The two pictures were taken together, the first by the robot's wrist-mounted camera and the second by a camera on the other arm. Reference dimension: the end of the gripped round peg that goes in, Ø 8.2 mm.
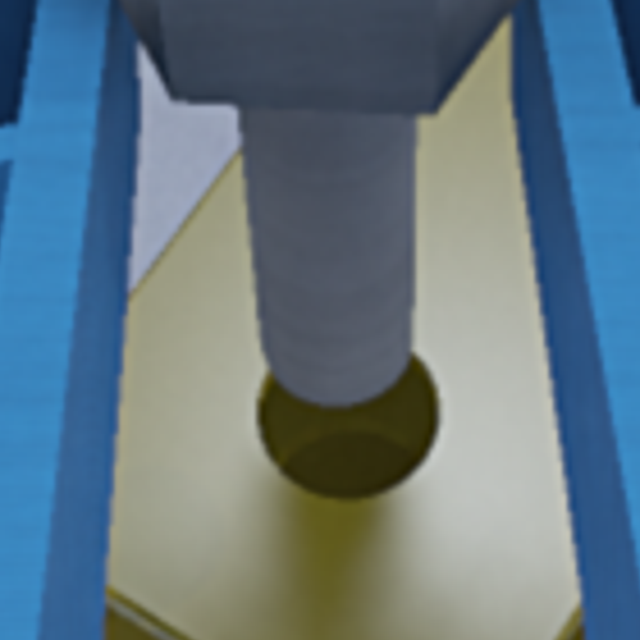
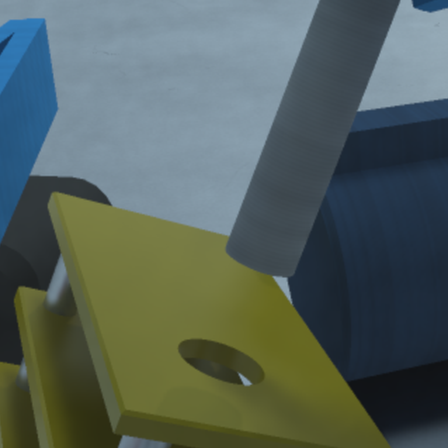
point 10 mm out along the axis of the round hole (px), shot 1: (346, 346)
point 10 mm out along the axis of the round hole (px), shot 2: (252, 281)
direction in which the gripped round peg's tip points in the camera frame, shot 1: [0.00, 0.43, 0.90]
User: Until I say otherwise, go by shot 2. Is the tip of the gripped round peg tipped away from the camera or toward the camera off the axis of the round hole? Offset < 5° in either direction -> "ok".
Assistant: ok
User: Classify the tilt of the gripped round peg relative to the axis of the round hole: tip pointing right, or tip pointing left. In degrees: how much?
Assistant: 0.0°
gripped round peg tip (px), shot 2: (259, 260)
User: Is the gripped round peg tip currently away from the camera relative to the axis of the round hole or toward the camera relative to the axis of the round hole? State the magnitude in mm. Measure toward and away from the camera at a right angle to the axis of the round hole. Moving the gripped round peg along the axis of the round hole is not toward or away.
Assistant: 1 mm toward
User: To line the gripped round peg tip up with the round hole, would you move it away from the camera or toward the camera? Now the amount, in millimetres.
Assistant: 1 mm away
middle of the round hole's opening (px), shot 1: (348, 411)
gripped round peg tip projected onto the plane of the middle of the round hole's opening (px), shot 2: (220, 362)
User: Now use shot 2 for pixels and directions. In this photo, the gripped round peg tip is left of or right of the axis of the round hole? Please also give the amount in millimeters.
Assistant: 0 mm
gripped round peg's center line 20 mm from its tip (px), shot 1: (330, 176)
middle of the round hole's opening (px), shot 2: (221, 361)
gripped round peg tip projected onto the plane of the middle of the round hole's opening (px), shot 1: (340, 415)
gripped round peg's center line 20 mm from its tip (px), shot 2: (323, 94)
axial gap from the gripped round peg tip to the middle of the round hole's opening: 13 mm
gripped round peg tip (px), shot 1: (336, 331)
